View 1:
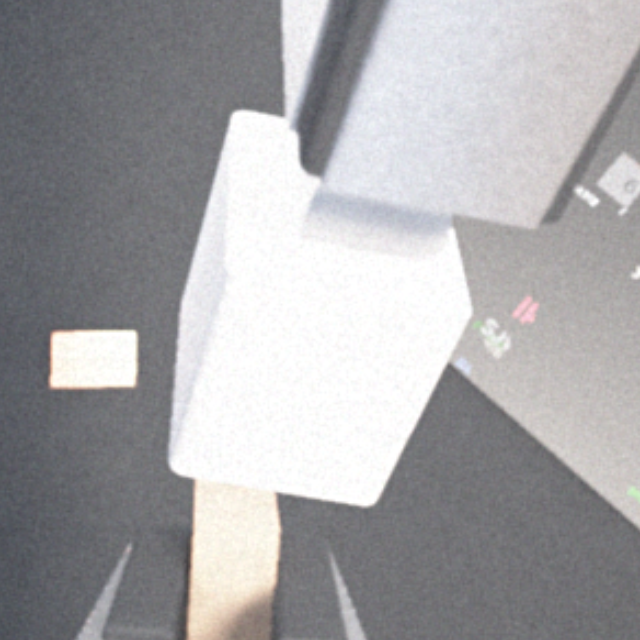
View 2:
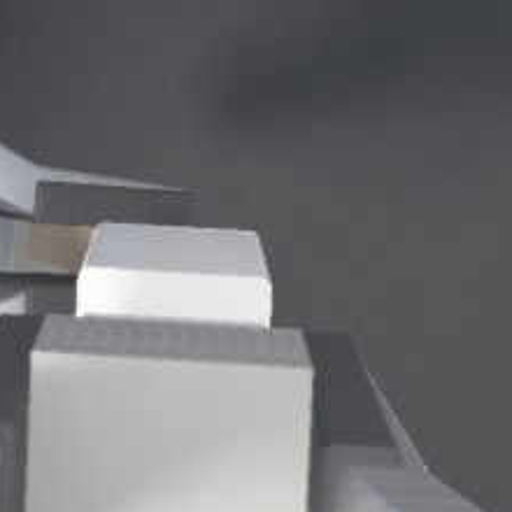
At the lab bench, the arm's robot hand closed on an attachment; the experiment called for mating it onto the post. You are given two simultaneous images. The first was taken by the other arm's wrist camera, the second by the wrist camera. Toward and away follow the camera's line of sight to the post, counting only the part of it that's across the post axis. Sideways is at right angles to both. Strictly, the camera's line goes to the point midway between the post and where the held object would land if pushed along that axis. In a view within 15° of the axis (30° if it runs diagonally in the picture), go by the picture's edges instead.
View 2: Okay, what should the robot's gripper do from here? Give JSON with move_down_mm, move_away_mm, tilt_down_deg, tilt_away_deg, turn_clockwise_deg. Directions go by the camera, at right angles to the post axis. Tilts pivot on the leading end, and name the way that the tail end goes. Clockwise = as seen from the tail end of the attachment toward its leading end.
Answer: {"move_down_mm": -3.8, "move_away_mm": 3.9, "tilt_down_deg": -16, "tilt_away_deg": 24, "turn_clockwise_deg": 2}
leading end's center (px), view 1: [272, 394]
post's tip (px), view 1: [235, 498]
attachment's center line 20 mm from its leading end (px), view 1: [328, 242]
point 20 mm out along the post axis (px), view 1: [248, 317]
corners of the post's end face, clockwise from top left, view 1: [196, 471], [271, 475], [279, 529], [195, 524]
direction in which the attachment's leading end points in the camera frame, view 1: [-0.21, 0.76, 0.62]
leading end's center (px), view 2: [174, 293]
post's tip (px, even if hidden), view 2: [163, 263]
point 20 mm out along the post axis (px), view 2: [225, 280]
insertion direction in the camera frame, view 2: [-0.41, 0.09, 0.91]
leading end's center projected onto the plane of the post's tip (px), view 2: [134, 280]
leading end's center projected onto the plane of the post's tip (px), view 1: [262, 521]
